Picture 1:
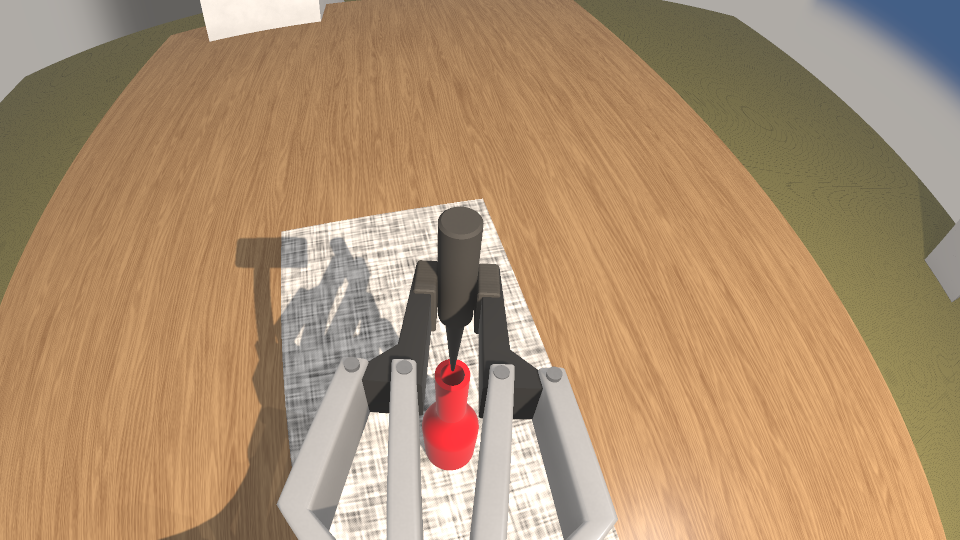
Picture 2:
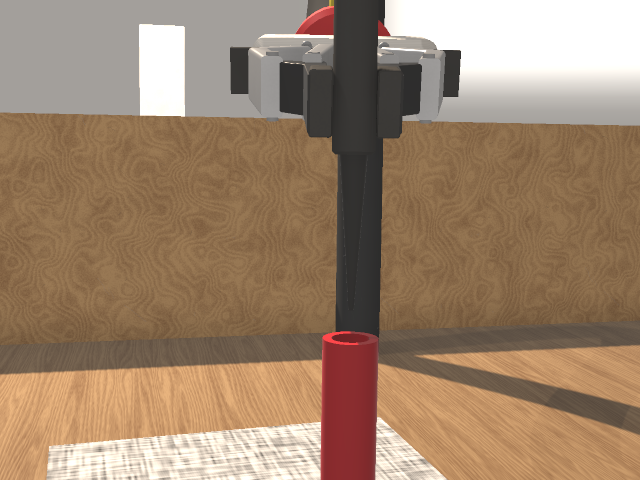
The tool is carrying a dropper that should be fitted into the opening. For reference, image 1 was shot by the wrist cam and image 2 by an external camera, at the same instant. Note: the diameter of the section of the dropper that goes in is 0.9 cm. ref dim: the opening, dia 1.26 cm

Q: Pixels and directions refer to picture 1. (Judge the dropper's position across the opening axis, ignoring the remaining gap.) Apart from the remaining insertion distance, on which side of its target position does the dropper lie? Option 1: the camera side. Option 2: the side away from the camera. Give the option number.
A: 1
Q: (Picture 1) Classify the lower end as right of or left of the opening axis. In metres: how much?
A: 0.000 m
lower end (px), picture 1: [452, 369]
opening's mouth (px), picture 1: [452, 374]
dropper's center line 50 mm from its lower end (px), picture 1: [455, 315]
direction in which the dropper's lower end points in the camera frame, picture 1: [-0.07, 0.62, 0.78]
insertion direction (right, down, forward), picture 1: [-0.07, 0.62, 0.78]
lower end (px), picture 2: [350, 309]
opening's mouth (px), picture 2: [350, 338]
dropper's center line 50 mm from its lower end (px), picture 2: [353, 155]
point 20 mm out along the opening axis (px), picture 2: [351, 277]
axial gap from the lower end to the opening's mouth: 0.009 m
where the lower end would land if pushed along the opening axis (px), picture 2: [350, 336]
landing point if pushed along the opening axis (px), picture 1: [452, 377]
